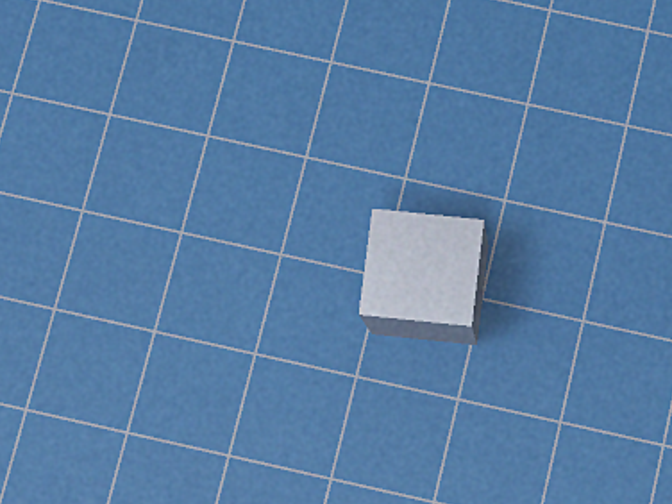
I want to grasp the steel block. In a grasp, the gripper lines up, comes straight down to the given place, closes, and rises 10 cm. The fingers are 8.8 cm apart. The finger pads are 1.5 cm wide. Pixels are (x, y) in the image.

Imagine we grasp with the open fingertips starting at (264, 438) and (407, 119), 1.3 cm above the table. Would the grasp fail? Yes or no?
Yes
